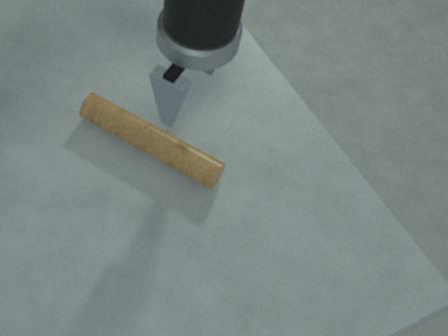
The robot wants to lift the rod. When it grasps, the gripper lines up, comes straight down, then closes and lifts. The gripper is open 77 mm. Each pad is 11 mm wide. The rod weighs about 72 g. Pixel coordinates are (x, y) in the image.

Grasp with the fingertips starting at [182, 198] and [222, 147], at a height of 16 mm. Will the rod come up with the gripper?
Yes.
